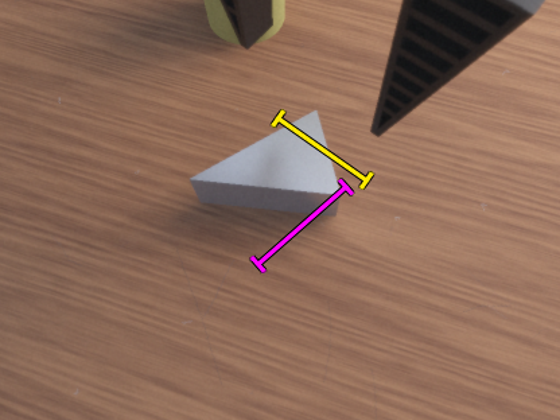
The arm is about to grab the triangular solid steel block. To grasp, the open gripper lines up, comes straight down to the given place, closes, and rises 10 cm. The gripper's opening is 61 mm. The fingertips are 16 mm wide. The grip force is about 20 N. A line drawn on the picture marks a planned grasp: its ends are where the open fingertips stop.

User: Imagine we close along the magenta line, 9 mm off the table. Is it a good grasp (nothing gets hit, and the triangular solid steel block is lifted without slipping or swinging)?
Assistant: No.
